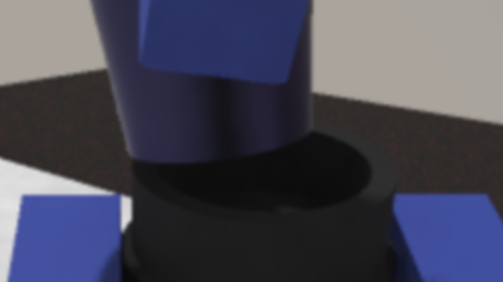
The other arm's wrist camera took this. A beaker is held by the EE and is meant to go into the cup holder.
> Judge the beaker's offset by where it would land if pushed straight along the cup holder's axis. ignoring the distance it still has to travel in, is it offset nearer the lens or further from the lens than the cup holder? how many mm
nearer the lens, 3.1 mm
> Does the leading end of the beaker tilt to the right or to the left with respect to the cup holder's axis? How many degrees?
10° right
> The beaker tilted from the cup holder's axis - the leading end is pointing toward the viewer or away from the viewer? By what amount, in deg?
10° toward
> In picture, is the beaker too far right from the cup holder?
No
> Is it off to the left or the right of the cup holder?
left
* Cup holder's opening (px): (262, 163)
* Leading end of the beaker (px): (219, 137)
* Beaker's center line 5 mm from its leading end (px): (214, 97)
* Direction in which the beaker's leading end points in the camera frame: [0.15, 0.93, 0.32]
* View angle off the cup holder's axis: 66°
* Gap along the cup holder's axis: 4.6 mm
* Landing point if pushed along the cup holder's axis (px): (217, 171)
